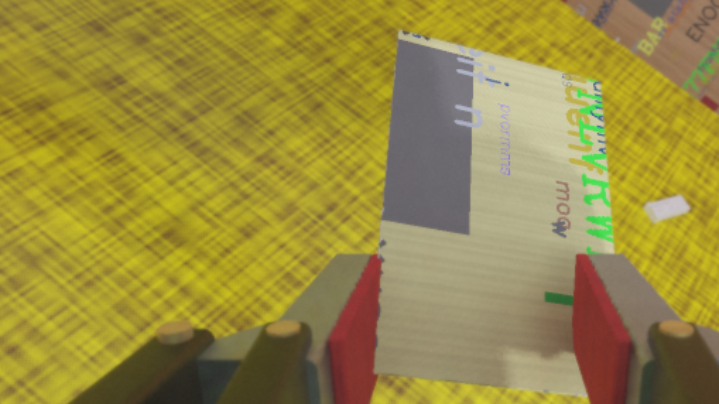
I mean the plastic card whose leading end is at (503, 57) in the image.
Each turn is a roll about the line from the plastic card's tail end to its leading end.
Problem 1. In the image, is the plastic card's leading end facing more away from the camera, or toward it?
away

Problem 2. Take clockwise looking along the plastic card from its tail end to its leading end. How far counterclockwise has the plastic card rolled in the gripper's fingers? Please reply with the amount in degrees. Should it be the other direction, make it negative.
-18
